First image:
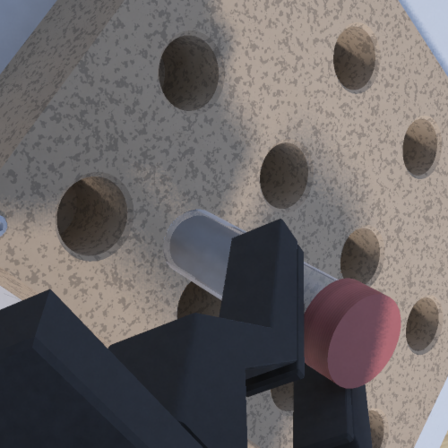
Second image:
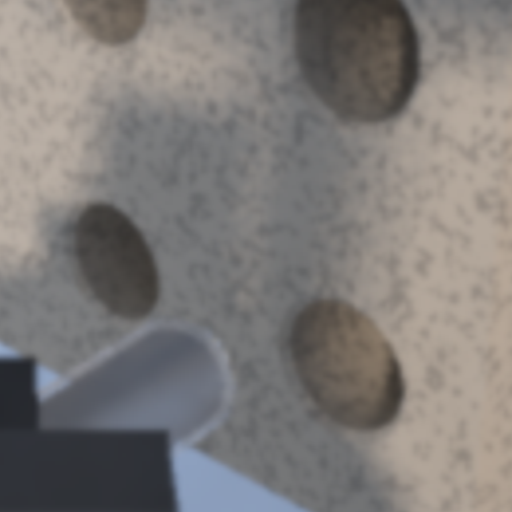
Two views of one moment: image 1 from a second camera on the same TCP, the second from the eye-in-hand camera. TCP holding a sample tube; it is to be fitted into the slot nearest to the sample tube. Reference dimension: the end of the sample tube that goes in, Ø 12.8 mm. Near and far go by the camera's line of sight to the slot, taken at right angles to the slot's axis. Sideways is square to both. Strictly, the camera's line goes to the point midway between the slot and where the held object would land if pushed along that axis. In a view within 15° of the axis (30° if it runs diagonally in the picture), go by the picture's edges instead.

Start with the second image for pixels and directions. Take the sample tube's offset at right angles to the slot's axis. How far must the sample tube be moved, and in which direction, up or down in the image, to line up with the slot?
7.8 mm down
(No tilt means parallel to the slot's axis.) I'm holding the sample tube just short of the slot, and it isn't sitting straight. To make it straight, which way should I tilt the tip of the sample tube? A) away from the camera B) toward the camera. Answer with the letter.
B
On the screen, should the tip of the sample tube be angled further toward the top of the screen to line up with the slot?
No
